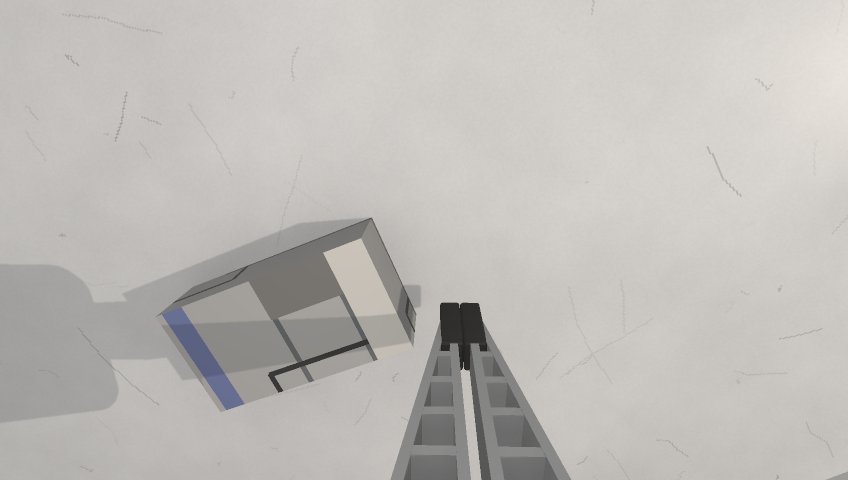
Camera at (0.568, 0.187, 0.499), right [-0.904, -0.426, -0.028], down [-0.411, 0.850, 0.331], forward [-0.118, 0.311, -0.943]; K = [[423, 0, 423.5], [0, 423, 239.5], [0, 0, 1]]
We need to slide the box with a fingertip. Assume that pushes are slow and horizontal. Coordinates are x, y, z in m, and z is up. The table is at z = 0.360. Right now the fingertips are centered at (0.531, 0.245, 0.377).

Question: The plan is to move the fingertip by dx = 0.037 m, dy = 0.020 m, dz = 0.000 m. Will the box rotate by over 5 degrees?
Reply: No

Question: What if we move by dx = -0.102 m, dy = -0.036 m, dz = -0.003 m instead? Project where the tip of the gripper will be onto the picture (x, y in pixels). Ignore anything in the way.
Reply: (783, 343)

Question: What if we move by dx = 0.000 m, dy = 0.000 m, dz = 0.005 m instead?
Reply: (460, 322)
